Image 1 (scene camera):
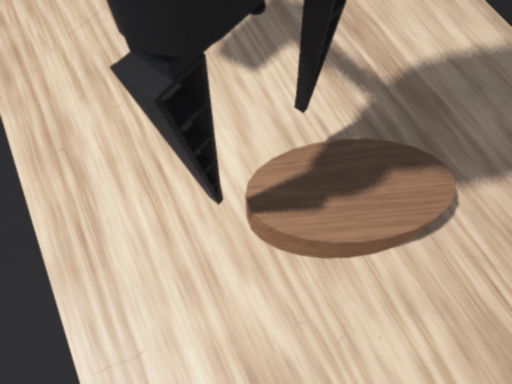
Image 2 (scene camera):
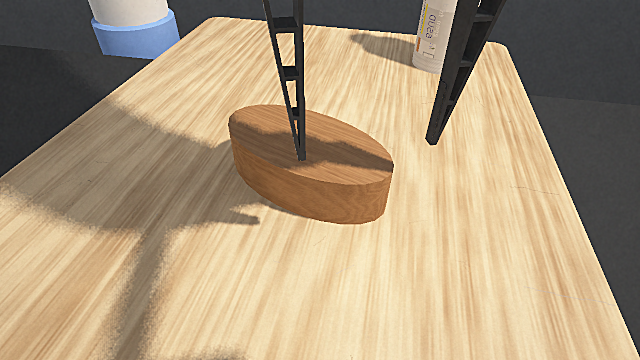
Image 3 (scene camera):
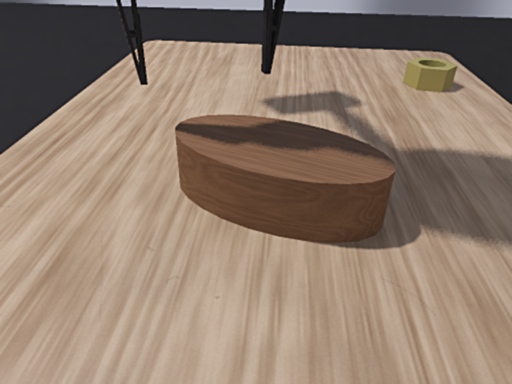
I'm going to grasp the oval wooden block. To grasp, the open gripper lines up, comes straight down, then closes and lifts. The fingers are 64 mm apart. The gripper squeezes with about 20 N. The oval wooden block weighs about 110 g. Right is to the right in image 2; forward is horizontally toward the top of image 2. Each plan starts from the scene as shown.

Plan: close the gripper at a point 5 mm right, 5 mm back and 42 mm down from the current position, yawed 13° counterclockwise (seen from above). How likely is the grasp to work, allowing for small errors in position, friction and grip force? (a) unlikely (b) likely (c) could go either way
a

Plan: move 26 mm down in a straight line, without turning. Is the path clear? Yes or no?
Yes

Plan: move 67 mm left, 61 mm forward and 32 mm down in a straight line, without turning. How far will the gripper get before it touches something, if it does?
About 67 mm

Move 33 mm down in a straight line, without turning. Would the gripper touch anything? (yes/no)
no

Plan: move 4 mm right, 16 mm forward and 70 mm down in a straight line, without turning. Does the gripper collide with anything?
Yes
